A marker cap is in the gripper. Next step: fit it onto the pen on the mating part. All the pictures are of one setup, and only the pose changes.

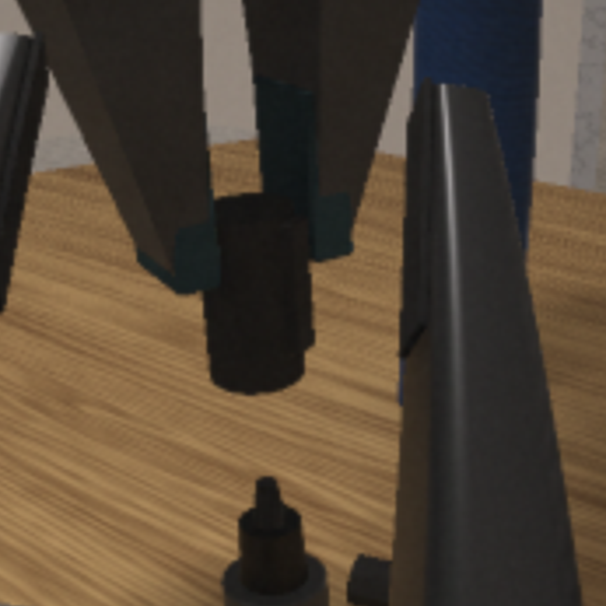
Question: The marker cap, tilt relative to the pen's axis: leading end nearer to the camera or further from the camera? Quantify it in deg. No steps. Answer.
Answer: 0°
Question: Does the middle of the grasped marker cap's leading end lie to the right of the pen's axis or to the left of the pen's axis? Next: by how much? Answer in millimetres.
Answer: 0.0 mm
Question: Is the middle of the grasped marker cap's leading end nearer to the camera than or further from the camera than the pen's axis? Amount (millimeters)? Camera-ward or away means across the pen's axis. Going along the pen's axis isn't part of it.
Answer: 0.0 mm
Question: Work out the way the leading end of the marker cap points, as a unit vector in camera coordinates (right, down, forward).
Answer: [0.08, 0.93, 0.36]

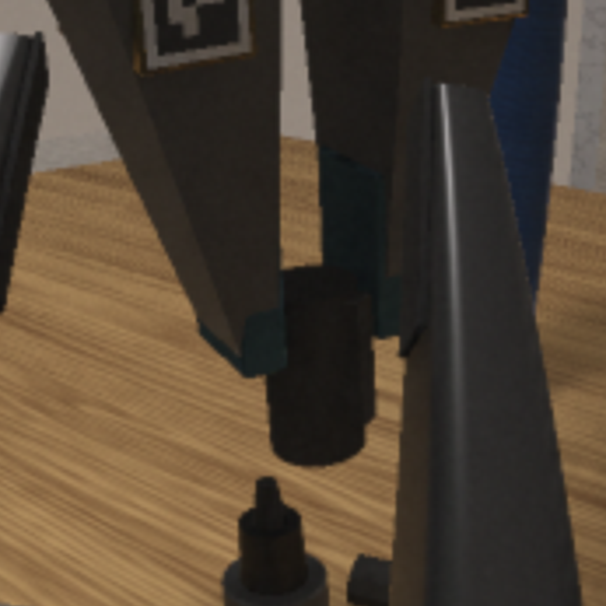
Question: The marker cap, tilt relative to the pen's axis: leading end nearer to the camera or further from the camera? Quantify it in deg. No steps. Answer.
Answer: 0°
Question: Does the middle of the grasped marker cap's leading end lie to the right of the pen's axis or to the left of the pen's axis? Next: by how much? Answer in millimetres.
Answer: 10.0 mm right
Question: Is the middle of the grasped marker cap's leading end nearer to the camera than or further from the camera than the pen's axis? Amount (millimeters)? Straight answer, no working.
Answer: 4.4 mm nearer
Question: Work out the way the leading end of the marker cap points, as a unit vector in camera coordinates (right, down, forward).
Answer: [0.09, 0.93, 0.36]

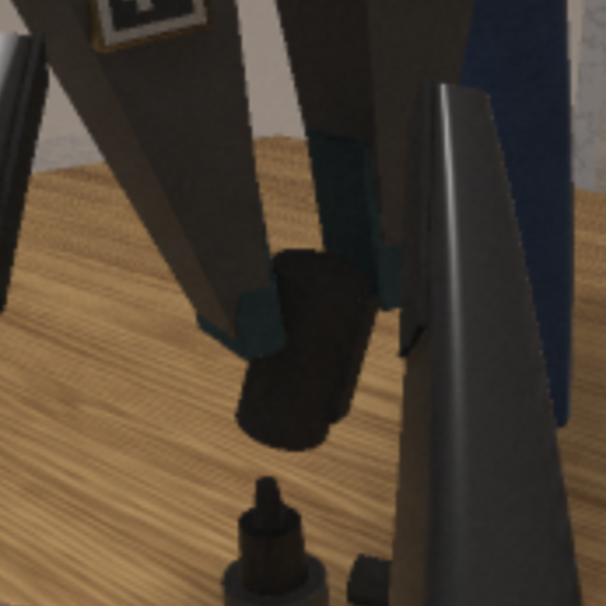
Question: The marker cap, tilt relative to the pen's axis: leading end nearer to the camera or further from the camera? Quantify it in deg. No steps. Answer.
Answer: 4° further
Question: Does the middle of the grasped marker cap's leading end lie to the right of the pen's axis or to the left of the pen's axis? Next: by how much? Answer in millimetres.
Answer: 3.6 mm right
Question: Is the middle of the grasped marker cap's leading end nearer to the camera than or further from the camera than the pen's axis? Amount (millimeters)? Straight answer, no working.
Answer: 3.2 mm nearer
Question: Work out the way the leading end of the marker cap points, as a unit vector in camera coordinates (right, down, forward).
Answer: [-0.20, 0.89, 0.41]

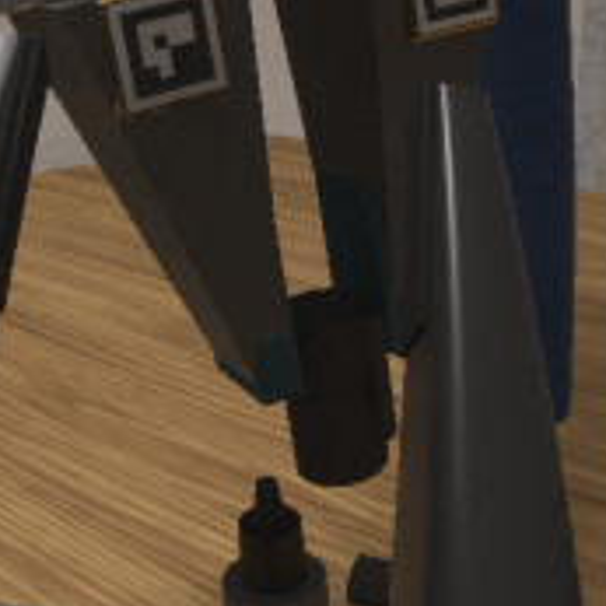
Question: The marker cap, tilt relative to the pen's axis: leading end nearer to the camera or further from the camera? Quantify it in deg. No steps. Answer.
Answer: 1° further
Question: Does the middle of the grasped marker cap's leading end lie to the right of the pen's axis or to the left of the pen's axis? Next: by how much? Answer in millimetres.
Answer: 14.4 mm right
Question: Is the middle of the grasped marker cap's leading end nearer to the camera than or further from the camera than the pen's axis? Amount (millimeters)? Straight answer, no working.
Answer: 3.1 mm nearer
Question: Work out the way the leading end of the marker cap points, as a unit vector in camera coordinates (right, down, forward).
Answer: [0.17, 0.91, 0.37]

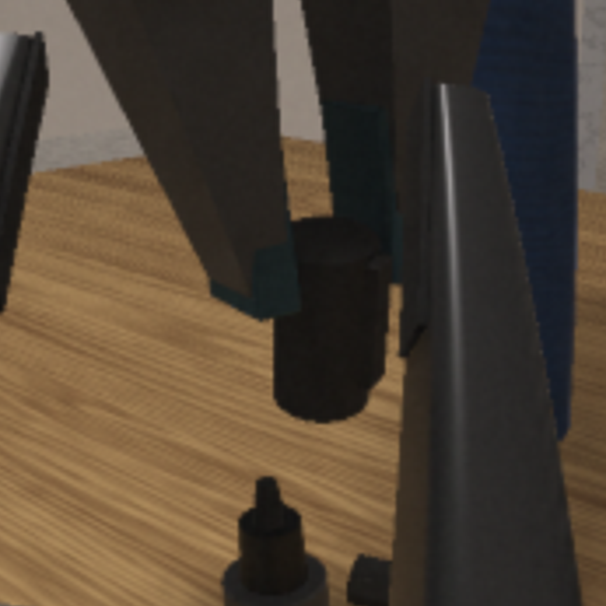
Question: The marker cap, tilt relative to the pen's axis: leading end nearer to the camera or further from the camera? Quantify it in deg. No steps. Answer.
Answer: 9° further
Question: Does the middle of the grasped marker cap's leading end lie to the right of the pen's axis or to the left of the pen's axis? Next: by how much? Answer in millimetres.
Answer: 11.0 mm right
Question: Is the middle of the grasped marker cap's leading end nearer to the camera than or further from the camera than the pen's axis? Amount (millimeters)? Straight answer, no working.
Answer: 3.6 mm nearer
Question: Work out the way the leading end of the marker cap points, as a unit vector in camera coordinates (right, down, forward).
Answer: [0.00, 0.87, 0.50]

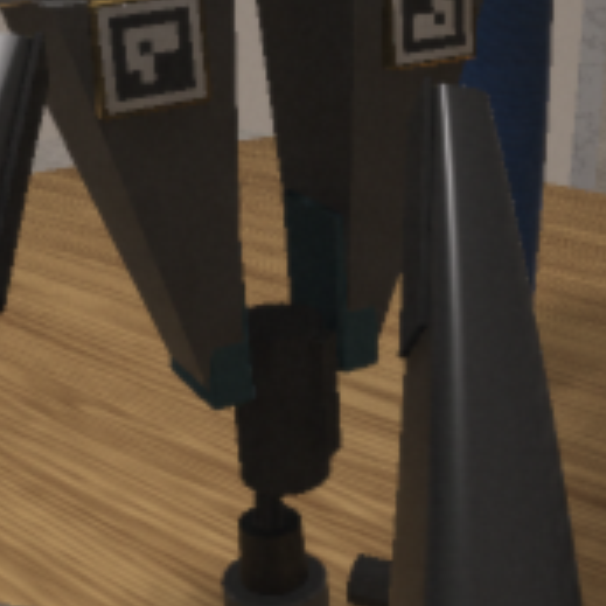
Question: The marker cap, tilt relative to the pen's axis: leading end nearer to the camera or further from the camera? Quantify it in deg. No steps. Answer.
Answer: 0°
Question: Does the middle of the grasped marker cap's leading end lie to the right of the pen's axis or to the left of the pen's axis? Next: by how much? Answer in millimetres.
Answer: 3.7 mm right
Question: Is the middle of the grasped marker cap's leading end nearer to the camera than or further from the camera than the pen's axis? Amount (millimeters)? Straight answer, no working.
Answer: 0.5 mm further
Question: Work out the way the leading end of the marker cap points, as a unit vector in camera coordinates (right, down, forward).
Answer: [0.08, 0.93, 0.36]

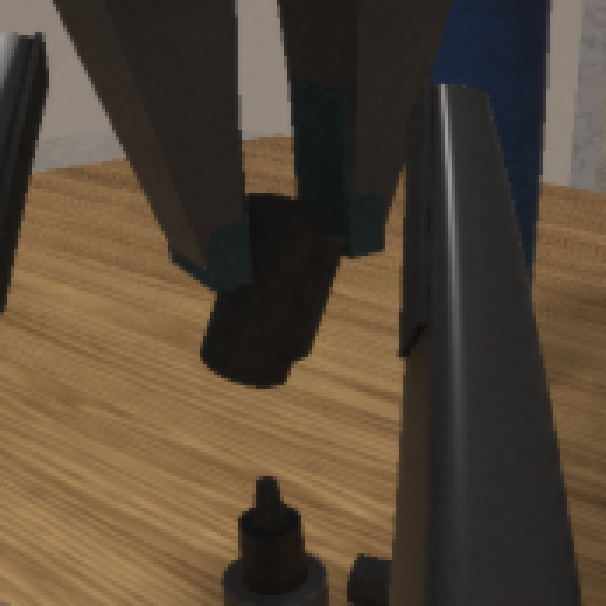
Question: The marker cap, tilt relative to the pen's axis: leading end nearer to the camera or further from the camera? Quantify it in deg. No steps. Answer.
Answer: 1° further
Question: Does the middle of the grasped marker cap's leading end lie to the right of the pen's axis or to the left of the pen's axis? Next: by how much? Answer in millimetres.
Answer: 2.4 mm left
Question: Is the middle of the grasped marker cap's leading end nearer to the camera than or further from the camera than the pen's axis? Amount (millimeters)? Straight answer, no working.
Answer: 7.2 mm further
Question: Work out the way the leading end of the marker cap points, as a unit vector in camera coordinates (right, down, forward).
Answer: [-0.27, 0.90, 0.34]

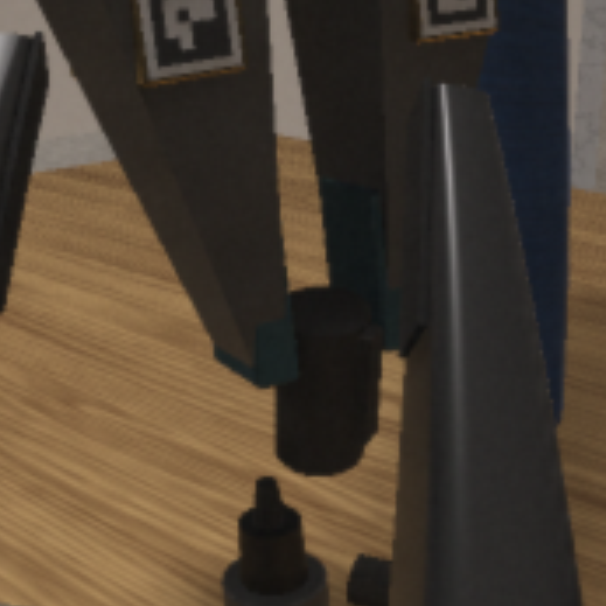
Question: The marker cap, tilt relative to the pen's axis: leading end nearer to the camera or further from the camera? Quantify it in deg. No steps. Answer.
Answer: 9° further
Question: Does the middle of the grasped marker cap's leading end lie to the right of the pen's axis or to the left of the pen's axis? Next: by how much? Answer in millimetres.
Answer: 10.4 mm right
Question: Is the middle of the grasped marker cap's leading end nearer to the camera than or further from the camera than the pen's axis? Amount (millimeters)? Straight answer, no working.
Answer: 6.1 mm further
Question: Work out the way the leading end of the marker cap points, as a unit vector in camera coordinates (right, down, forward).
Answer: [0.02, 0.87, 0.50]
